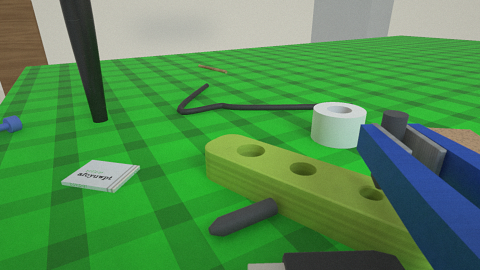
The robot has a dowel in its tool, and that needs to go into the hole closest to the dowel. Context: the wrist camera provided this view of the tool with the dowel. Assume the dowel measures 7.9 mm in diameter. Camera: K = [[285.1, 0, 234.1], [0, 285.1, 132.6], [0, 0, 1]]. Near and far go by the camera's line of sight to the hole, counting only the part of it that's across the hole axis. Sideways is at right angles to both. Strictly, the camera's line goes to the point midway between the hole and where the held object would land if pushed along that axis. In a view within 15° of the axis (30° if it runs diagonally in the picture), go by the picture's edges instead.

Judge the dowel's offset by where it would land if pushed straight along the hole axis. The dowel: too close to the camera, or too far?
Too far

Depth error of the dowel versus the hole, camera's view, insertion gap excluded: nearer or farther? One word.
farther

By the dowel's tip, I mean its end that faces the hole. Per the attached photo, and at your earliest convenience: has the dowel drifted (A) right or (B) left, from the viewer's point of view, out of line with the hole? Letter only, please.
A
